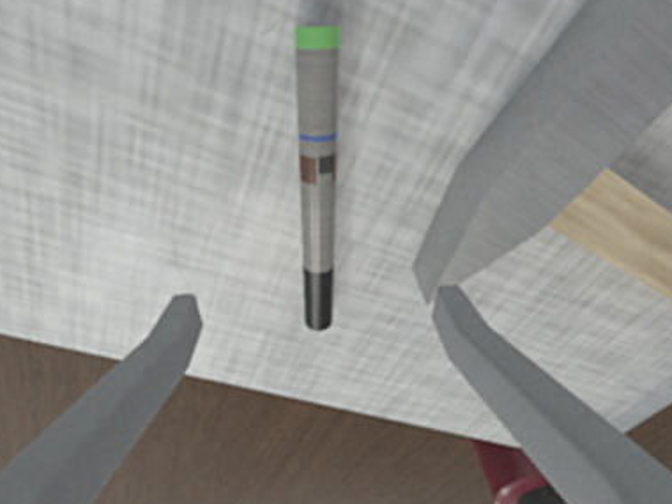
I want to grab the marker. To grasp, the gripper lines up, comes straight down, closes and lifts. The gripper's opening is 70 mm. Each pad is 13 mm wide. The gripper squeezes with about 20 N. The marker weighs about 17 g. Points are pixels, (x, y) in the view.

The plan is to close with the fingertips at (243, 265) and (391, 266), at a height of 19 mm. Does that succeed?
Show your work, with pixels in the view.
Way in: clear.
Between the pads: nothing. They close 3 mm short of it.
Answer: No.
